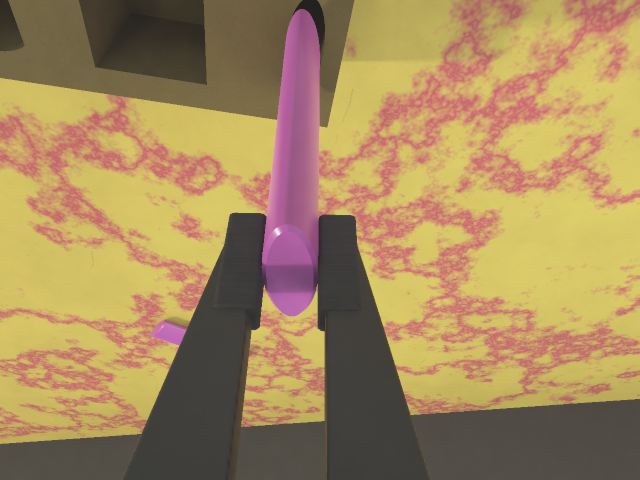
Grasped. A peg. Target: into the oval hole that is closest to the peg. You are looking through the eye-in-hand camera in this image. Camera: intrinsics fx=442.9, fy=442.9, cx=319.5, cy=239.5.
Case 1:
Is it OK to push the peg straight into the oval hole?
No. Roll the peg 8 deg clockwise, as seen from its back end. Then slide it straight in.
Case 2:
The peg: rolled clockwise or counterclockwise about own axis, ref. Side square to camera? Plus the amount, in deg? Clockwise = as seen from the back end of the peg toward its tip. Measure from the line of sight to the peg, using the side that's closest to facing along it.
3 deg counterclockwise
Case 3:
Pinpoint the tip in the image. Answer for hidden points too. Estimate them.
(302, 58)
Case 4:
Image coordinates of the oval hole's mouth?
(304, 49)
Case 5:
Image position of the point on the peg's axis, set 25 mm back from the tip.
(300, 99)
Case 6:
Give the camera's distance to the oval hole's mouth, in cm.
17.1 cm
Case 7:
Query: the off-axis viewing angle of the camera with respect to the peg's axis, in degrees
28
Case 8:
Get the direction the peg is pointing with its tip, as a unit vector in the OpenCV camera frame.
[0.00, -0.77, 0.64]
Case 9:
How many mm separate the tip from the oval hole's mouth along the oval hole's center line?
5.4 mm
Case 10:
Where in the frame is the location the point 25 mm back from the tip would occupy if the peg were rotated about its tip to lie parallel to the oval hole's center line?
(298, 99)
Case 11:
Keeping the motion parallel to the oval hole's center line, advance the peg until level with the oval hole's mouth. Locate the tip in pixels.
(303, 50)
